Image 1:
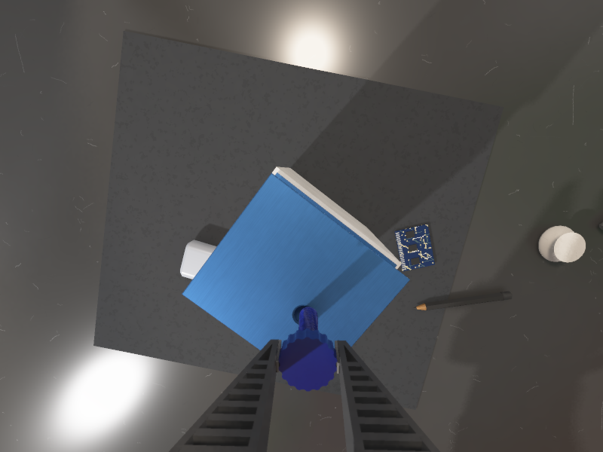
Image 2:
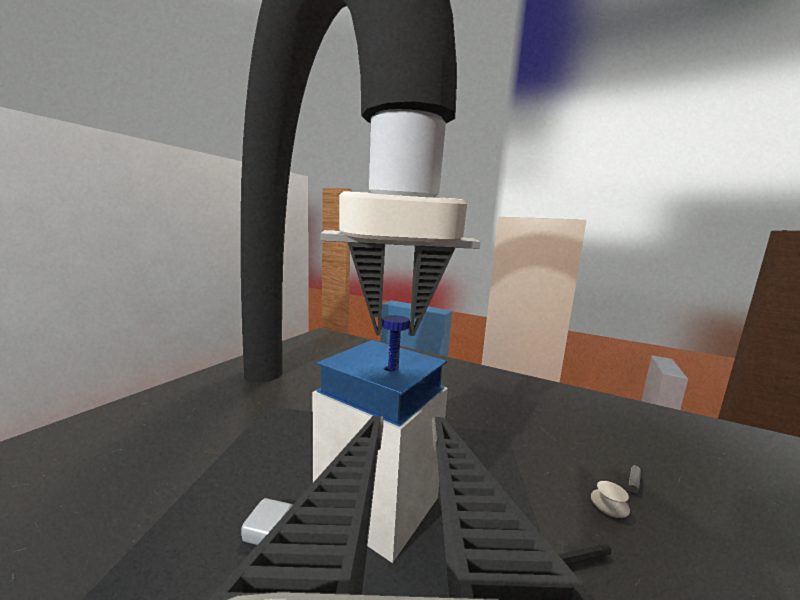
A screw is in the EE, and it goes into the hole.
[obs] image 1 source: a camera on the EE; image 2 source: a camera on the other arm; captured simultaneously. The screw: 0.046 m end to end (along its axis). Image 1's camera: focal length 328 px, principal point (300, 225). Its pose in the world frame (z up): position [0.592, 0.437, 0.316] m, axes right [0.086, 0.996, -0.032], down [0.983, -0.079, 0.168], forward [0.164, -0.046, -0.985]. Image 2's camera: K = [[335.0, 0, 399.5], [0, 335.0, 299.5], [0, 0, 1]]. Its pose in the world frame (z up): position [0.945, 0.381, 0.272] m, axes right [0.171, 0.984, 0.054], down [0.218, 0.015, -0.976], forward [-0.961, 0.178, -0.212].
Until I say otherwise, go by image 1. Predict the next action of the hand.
Move the screw 2.8 mm left. Then push it straight in.
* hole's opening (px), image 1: (303, 315)
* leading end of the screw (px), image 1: (308, 315)
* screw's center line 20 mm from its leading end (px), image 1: (308, 333)
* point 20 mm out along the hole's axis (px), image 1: (302, 333)
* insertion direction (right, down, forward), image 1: [0.03, -0.17, 0.99]
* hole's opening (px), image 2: (390, 368)
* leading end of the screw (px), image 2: (393, 368)
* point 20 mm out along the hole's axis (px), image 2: (391, 347)
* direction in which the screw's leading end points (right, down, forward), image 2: [-0.05, 0.98, 0.21]
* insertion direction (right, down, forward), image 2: [-0.05, 0.98, 0.21]
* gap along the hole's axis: 0.2 mm
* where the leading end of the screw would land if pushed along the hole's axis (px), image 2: (393, 368)
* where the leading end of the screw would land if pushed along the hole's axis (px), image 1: (308, 314)
